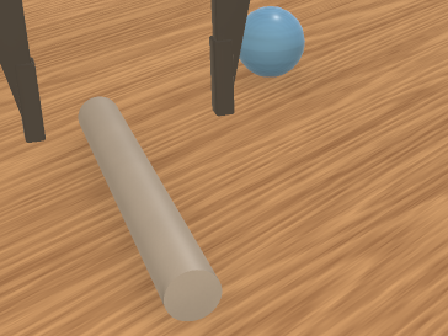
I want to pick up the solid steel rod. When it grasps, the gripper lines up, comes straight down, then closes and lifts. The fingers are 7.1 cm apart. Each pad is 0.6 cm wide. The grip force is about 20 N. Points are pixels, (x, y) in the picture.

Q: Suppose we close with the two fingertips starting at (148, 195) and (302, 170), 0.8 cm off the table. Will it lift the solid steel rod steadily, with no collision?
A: No.
